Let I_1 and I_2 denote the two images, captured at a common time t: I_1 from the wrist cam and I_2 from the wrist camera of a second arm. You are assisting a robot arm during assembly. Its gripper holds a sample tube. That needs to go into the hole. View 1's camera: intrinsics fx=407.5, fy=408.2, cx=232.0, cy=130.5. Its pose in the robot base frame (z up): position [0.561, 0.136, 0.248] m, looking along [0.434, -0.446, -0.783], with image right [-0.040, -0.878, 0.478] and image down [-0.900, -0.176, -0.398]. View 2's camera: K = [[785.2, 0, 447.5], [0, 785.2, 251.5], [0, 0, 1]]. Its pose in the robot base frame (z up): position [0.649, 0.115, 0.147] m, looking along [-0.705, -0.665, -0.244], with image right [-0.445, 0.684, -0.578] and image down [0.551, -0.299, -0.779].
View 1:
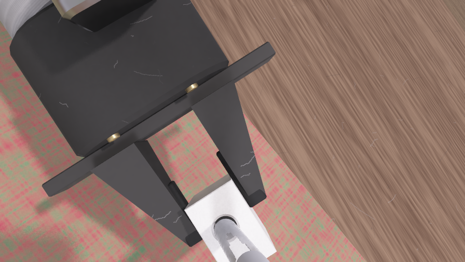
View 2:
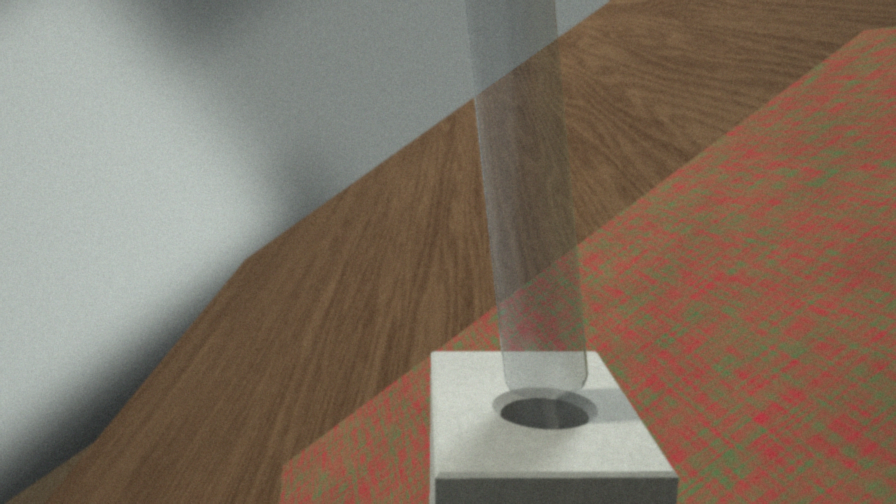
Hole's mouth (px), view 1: (225, 228)
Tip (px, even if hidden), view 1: (225, 229)
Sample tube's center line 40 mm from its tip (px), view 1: (245, 258)
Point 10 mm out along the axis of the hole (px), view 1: (225, 234)
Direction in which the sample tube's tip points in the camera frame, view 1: [-0.16, 0.04, 0.99]
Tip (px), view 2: (547, 385)
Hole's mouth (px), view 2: (544, 407)
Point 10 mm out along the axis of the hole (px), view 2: (548, 316)
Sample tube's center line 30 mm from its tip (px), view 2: (518, 96)
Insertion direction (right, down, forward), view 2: [-0.01, 0.98, 0.21]
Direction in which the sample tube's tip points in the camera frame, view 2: [0.11, 0.98, 0.13]
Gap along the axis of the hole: 2.4 mm
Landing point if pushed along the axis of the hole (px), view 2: (546, 407)
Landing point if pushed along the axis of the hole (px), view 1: (225, 228)
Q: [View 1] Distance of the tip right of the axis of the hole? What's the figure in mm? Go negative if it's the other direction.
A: -0.2
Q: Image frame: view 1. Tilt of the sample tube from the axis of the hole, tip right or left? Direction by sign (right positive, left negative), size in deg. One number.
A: -8.3
